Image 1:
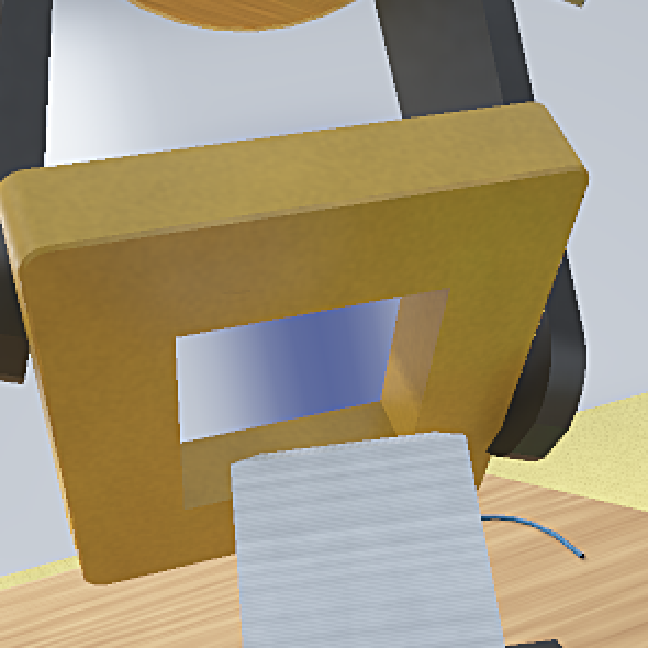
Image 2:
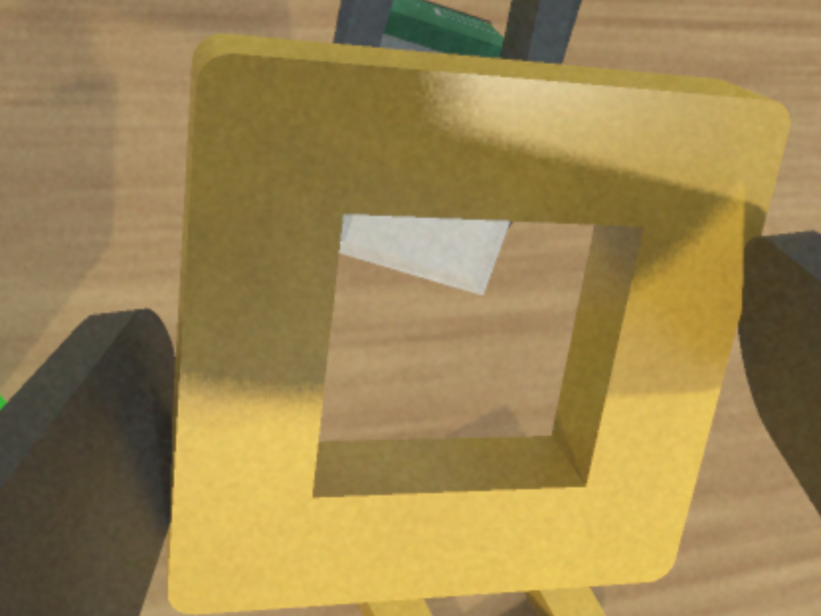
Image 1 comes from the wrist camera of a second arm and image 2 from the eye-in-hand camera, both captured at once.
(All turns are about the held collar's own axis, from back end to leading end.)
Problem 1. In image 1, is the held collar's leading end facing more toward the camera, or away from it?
Toward
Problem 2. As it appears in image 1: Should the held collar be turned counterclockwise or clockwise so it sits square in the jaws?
Clockwise
